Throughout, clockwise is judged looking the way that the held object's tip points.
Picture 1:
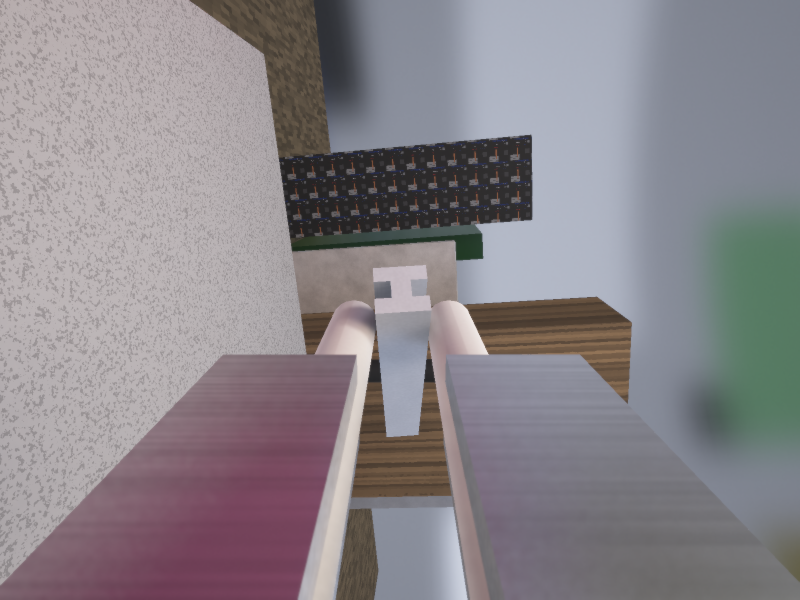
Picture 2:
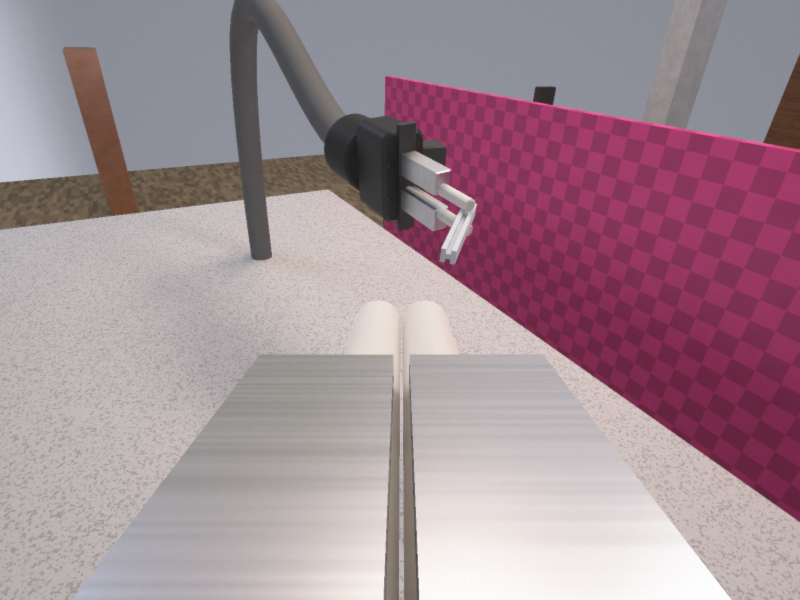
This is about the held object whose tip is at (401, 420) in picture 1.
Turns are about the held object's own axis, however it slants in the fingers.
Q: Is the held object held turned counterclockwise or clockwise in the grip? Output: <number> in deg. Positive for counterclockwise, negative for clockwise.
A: 4.3
